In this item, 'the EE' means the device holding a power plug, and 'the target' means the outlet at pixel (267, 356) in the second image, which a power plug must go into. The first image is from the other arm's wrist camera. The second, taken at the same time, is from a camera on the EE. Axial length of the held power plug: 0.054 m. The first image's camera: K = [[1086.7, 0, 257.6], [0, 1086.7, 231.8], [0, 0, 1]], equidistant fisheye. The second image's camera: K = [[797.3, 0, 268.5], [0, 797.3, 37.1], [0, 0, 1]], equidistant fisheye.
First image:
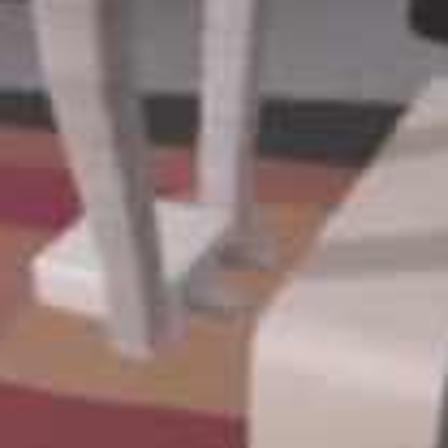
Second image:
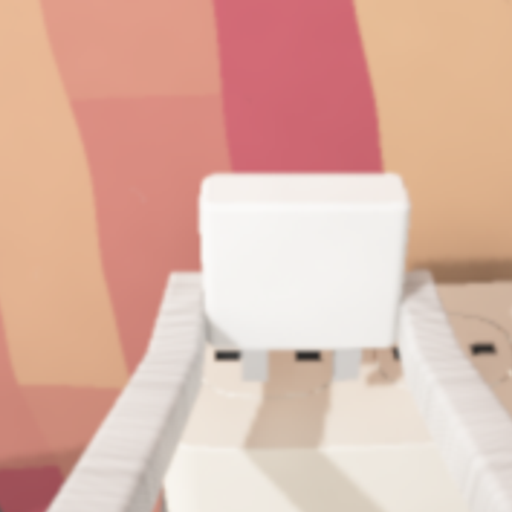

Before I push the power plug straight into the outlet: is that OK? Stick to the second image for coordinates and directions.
No. Shift the power plug 0.8 cm left and 2.1 cm farther from the camera. Then guide it straight in.
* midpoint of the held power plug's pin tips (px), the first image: (261, 287)
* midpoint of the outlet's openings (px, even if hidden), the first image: (292, 382)
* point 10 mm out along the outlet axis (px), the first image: (256, 372)
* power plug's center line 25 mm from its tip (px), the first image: (172, 266)
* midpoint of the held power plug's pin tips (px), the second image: (300, 377)
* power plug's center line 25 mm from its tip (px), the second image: (302, 299)
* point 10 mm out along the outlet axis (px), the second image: (267, 329)
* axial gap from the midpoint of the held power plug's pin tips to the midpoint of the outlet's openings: 1.2 cm
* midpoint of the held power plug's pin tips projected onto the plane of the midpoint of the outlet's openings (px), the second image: (299, 410)
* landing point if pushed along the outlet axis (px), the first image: (305, 297)
